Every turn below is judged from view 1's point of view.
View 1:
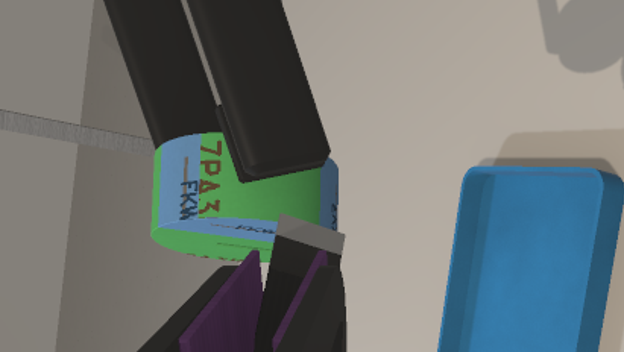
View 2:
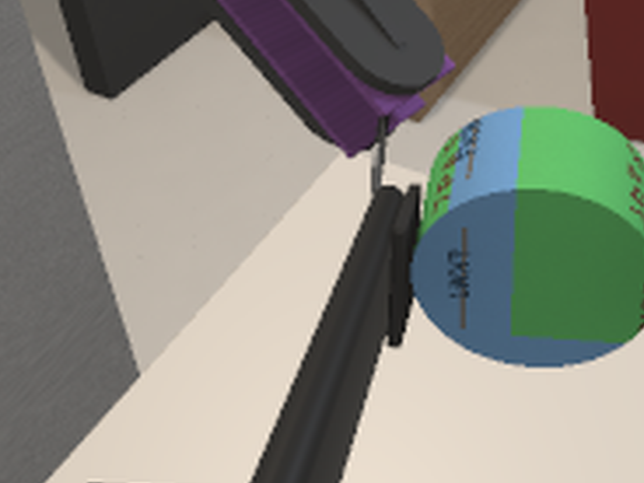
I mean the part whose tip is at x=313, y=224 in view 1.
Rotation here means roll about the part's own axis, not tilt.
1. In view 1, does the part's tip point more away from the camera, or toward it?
Away
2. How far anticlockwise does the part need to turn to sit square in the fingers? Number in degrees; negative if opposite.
30
